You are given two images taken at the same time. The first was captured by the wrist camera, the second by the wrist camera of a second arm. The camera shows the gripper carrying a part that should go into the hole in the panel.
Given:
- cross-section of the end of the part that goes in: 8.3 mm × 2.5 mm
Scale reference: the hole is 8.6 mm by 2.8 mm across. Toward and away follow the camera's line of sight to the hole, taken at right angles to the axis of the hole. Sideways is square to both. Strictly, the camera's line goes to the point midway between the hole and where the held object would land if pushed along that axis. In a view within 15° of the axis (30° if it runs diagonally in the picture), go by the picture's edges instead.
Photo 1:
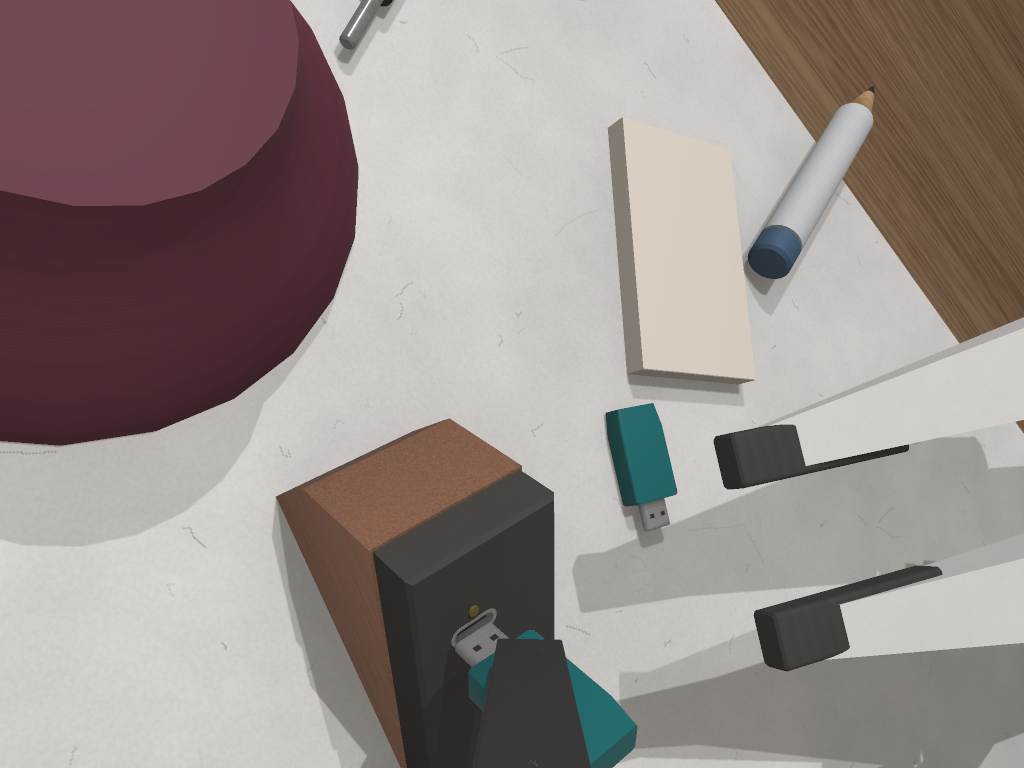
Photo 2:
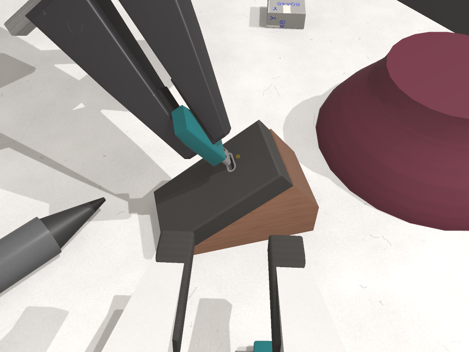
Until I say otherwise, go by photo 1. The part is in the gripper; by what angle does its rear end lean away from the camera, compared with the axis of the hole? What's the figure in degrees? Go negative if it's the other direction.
0.0

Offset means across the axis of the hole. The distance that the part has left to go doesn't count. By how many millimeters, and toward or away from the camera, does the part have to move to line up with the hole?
0.7 mm away from the camera.

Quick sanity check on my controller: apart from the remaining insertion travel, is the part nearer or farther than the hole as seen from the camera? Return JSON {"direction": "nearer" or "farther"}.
{"direction": "nearer"}

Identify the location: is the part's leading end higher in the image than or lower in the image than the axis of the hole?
Lower
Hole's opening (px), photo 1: [474, 627]
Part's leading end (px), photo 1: [473, 636]
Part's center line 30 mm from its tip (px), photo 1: [602, 755]
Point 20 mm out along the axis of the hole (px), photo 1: [554, 700]
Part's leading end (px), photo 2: [227, 158]
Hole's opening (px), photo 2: [229, 162]
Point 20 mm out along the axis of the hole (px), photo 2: [200, 139]
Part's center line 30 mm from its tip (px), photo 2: [180, 121]
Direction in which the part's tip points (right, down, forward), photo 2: [0.56, 0.42, 0.71]
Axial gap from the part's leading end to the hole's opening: 1.5 mm
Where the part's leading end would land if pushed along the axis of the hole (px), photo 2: [229, 159]
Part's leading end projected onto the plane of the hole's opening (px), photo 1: [468, 631]

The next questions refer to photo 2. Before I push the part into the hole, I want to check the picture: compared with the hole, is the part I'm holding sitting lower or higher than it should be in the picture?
higher

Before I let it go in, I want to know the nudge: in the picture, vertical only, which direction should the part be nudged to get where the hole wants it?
Down
